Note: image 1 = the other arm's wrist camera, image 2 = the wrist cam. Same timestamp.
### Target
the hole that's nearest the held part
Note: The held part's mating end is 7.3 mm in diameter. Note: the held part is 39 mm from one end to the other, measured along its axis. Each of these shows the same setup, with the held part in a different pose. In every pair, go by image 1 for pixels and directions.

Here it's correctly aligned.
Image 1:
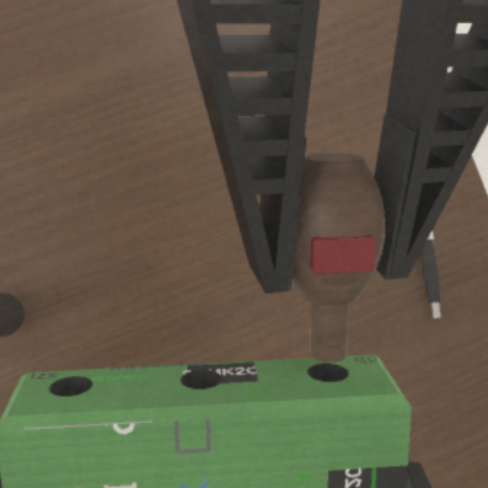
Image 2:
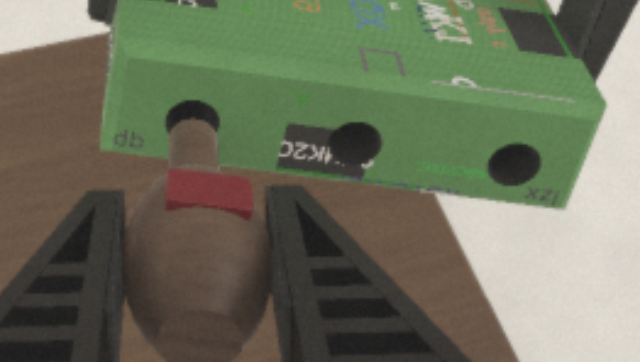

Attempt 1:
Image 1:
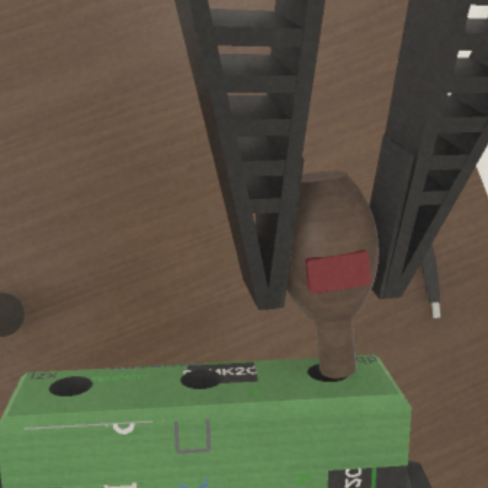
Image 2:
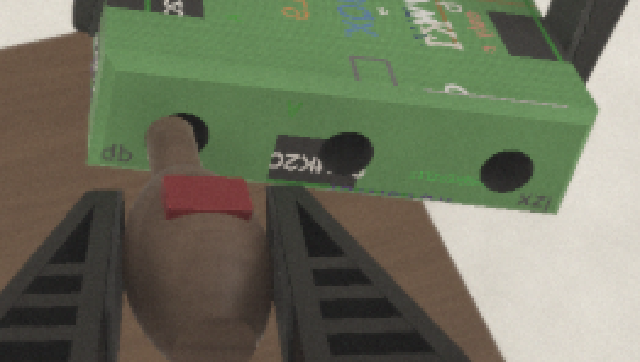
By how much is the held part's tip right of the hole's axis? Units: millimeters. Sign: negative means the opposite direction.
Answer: 2.0
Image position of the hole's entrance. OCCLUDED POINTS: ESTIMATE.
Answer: (328, 372)

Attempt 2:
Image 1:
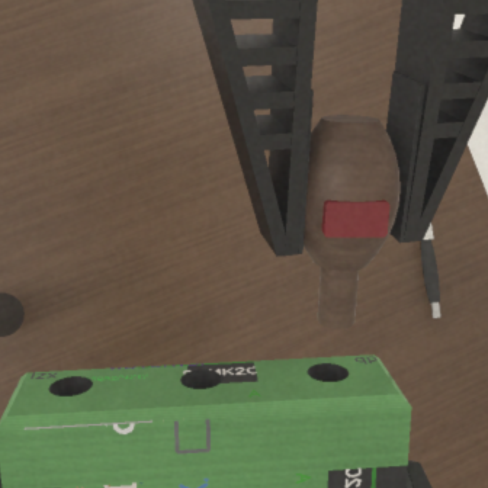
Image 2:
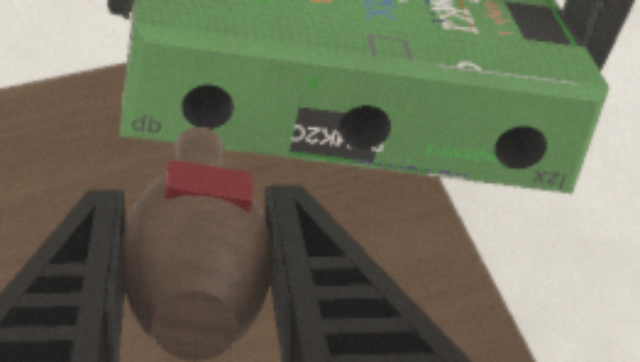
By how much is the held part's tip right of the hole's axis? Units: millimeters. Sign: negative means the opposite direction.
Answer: 1.3
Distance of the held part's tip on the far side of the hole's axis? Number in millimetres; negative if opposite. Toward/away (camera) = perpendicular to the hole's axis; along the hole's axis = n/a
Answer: 0.5
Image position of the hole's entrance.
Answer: (328, 372)
